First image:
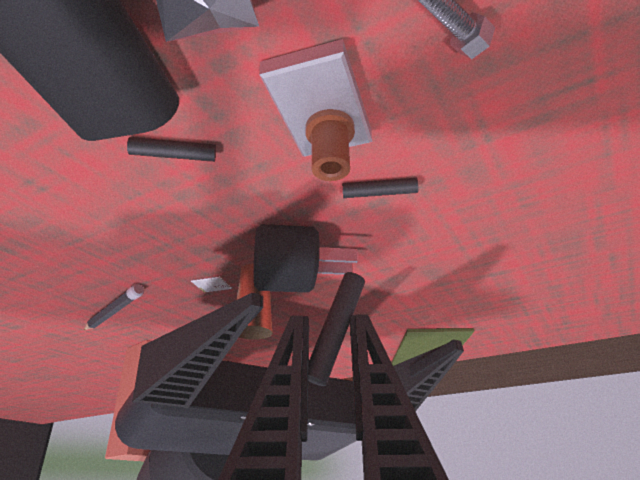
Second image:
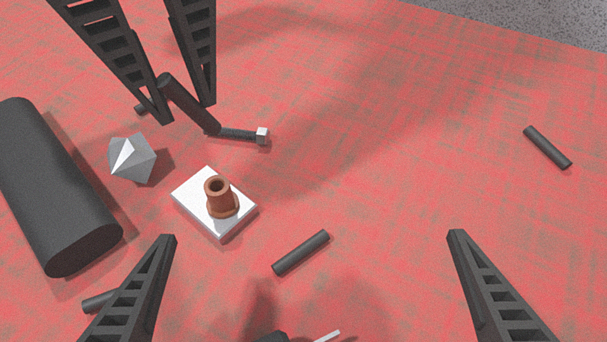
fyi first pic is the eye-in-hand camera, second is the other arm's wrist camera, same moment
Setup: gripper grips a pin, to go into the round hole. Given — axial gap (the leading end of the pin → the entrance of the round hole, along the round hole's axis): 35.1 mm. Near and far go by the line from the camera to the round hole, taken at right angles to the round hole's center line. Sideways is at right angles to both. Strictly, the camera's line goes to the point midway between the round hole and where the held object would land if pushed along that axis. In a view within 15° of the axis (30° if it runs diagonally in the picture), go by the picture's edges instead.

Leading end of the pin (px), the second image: [214, 129]
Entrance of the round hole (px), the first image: [331, 169]
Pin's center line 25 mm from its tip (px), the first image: [320, 364]
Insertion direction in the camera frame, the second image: [0.01, 0.60, 0.80]
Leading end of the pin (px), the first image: [354, 278]
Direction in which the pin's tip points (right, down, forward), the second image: [0.35, 0.43, 0.84]
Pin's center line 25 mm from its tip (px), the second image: [171, 88]

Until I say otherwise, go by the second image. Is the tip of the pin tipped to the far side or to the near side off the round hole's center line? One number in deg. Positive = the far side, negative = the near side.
2

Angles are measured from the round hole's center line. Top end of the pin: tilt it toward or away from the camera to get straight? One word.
away
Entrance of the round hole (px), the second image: [216, 185]
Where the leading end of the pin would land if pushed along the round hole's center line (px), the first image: [349, 174]
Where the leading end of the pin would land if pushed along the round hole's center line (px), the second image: [230, 183]
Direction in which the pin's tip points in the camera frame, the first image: [0.36, -0.79, 0.50]
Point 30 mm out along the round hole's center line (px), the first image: [333, 257]
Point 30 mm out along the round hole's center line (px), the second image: [200, 140]

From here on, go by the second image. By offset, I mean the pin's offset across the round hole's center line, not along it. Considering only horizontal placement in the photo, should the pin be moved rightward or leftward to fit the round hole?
It should be moved leftward.

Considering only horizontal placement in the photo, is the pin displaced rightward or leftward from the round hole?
It's displaced rightward.

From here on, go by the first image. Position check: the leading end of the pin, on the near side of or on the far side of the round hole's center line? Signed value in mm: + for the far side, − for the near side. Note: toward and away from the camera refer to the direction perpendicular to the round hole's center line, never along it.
2.7

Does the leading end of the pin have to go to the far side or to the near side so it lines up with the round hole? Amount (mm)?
Near side, 2.7 mm
